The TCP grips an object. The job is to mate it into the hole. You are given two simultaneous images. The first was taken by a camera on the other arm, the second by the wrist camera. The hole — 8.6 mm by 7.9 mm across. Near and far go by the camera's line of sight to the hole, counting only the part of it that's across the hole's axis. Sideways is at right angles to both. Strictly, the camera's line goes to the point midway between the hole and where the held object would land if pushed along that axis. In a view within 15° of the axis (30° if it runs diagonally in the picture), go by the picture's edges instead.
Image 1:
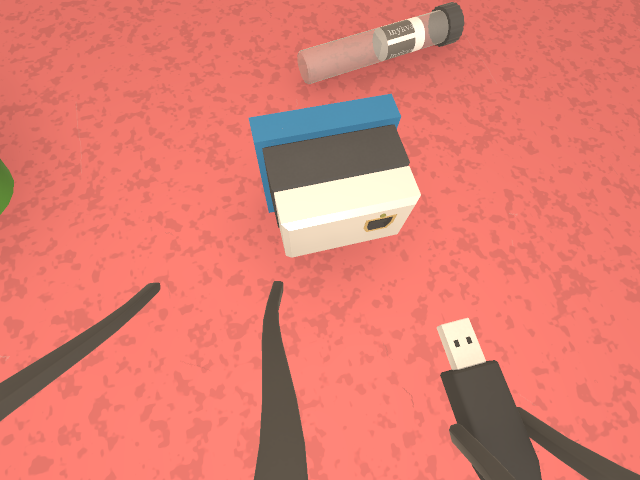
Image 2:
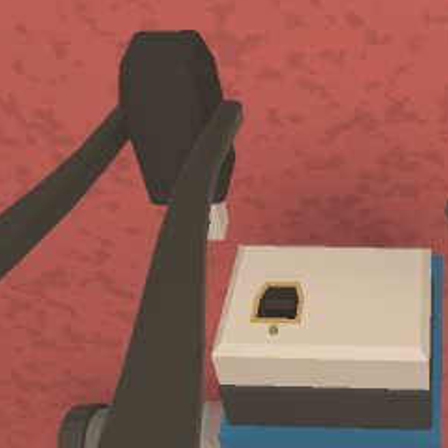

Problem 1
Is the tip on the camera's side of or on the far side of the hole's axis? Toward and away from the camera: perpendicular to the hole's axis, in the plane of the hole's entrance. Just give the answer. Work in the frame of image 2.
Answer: Camera's side
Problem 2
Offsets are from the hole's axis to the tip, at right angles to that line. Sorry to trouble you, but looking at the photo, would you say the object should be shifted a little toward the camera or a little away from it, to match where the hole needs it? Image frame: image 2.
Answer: away
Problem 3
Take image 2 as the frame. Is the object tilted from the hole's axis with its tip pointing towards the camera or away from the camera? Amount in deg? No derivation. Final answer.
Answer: 0°
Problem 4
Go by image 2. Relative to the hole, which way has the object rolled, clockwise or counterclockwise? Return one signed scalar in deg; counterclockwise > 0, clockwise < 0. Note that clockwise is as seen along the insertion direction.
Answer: 2
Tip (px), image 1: (450, 323)
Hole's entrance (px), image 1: (378, 223)
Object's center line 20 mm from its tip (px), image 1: (478, 397)
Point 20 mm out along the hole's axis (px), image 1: (397, 278)
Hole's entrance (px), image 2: (278, 302)
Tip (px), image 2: (206, 224)
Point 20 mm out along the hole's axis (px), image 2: (267, 244)
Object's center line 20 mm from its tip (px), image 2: (186, 147)
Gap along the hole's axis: 3.79 cm
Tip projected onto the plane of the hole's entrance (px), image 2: (237, 340)
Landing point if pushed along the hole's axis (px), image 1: (405, 207)
